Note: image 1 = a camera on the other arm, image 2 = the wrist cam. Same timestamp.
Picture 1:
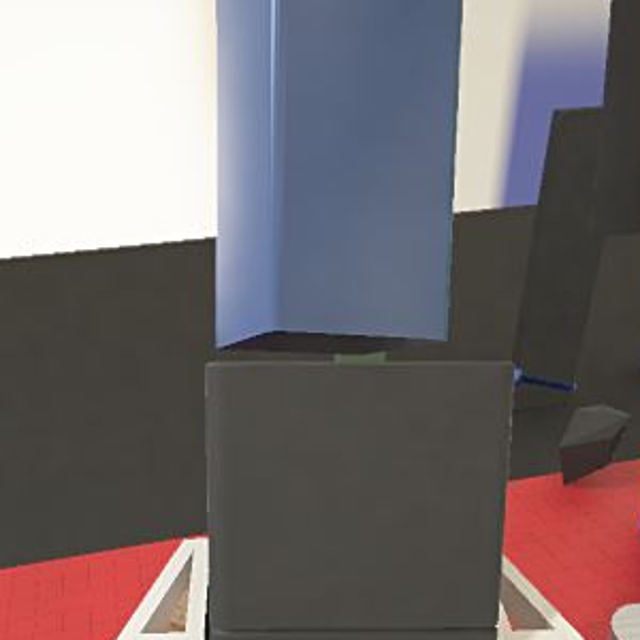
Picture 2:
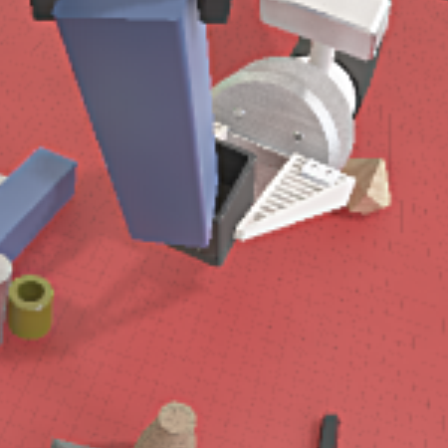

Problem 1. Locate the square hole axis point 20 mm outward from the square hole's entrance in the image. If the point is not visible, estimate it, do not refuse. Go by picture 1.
(346, 211)

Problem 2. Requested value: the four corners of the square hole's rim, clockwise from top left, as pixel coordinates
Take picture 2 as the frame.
(182, 129), (250, 156), (216, 217), (146, 186)

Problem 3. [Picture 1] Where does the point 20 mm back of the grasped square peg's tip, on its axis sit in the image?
(326, 217)

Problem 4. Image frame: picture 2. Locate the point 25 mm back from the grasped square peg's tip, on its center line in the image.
(167, 174)

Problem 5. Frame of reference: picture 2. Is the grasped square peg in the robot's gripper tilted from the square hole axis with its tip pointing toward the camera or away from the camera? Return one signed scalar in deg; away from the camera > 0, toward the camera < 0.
+1.1

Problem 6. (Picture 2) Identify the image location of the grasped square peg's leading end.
(174, 208)

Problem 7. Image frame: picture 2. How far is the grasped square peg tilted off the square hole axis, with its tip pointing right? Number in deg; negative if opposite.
+1.4

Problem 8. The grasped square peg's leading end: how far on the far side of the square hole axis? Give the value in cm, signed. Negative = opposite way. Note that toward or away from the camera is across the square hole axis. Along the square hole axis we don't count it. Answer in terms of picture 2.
-1.81

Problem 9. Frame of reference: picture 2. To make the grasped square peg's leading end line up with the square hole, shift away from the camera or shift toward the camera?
Away

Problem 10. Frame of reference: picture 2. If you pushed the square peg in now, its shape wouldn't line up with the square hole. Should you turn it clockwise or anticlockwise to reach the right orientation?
Turn it clockwise.

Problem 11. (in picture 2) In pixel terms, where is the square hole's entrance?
(198, 171)

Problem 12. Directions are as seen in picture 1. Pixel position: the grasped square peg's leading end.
(323, 345)

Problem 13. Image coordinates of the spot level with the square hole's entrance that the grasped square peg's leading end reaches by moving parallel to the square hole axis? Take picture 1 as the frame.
(323, 372)

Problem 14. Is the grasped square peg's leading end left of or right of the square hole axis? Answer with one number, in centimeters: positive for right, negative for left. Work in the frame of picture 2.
-1.07

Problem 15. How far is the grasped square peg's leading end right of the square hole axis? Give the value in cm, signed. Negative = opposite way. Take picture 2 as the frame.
-1.07

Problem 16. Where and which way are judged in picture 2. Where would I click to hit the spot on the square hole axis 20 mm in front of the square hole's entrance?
(196, 142)

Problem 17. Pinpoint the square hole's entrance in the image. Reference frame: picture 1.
(343, 367)

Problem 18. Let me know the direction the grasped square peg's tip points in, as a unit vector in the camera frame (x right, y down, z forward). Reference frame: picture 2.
[0.12, 0.38, 0.92]

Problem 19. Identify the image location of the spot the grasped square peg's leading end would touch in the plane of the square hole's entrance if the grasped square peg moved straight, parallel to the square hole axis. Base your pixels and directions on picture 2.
(175, 214)

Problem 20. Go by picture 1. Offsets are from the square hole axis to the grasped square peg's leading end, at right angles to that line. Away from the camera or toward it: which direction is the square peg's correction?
Toward the camera.
